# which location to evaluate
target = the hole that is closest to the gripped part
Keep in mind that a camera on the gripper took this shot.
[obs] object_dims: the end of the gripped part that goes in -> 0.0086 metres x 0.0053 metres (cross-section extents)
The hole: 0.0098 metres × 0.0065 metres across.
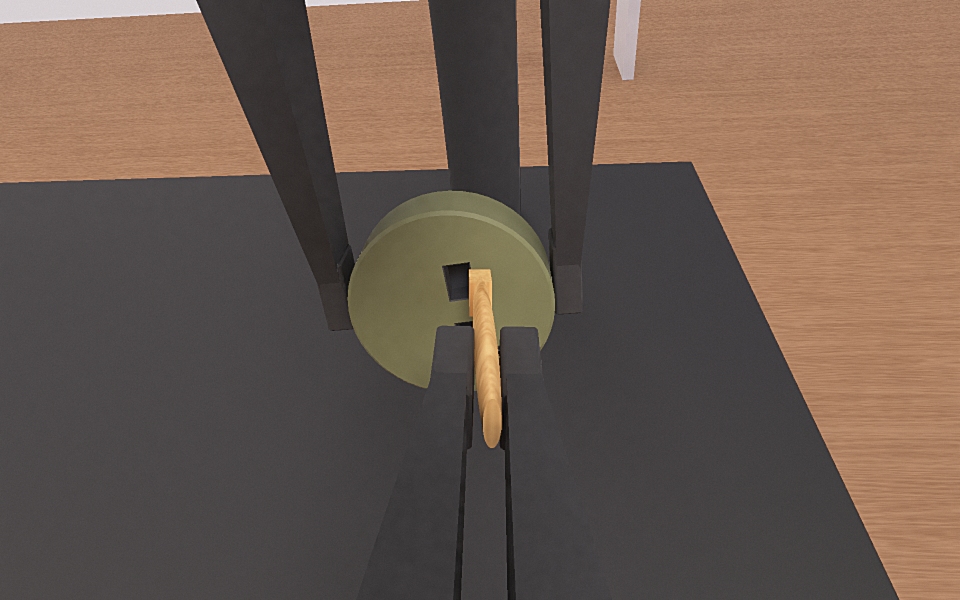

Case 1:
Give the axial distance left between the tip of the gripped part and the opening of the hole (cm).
0.1 cm

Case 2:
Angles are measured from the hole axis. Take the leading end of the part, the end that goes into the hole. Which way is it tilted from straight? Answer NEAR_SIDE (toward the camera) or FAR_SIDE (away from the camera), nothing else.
FAR_SIDE

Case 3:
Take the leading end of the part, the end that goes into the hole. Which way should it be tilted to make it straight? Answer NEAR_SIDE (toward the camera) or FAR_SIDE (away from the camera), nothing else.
NEAR_SIDE

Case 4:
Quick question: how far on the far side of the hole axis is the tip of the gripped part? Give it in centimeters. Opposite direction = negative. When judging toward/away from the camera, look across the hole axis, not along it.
-0.1

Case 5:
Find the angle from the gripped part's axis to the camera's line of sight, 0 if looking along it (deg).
22°

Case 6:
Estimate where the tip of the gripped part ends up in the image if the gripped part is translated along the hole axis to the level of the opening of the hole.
(479,281)

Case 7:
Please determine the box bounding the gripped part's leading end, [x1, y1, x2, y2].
[469, 269, 488, 298]

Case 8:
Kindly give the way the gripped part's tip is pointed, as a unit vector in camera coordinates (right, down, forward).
[-0.04, -0.40, 0.92]

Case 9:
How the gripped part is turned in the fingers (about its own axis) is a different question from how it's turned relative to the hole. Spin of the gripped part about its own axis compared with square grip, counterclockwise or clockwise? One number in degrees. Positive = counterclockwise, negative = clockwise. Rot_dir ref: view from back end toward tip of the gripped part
0

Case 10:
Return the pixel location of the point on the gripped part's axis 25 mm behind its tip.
(483,328)

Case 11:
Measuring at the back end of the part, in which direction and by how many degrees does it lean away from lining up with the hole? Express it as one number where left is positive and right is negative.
-3°

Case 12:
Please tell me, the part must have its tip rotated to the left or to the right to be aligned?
To the right.

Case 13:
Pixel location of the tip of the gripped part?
(479,284)

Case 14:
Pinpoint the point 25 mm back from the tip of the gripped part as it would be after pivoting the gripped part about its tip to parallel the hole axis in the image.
(476,336)

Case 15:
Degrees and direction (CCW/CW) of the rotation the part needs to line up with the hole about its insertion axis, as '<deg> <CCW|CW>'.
10 CCW

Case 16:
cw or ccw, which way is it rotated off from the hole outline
cw

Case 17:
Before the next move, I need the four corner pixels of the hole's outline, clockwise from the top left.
(443,266), (468,263), (475,297), (450,300)
